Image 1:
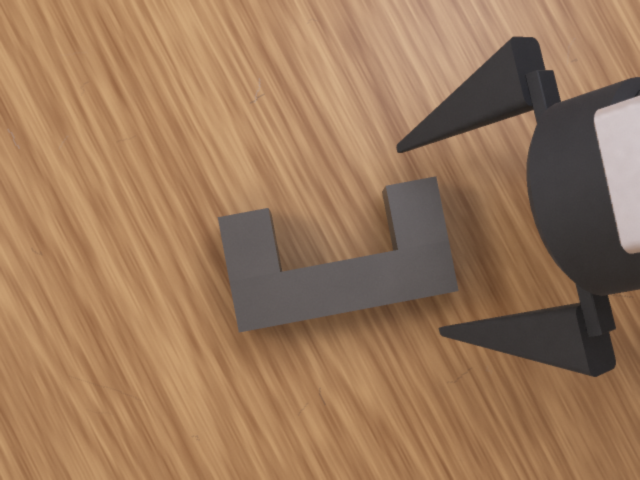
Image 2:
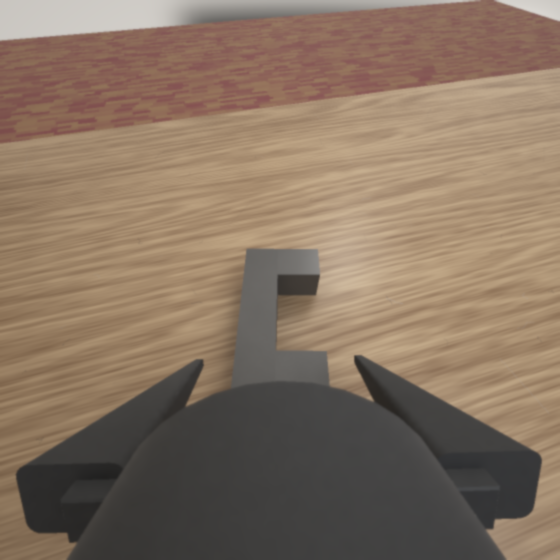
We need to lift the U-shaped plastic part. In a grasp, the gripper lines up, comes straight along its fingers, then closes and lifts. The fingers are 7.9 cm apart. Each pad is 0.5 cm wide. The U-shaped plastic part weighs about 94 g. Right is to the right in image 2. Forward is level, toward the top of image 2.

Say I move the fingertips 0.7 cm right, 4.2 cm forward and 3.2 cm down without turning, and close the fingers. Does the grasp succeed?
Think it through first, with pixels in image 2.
Open fingertips: [233, 317] and [344, 315]
Their height above the table: 0.7 cm
Way in: clear.
The fingers overlap it by 3.2 cm from their tips.
Width at the pads: 2.3 cm
Once gripped, the pads press on it head-on.
Weight: about 94 g
Center of mass: [274, 318]
The pads can hold that.
Answer: Yes.

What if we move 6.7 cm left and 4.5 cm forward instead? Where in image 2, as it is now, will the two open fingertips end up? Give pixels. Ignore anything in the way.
[107, 290] and [234, 287]

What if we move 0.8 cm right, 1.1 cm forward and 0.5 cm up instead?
[220, 339] and [369, 335]

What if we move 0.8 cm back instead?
[200, 379] and [356, 375]

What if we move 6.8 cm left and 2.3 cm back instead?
[52, 409] and [218, 405]

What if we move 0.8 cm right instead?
[217, 362] and [368, 358]
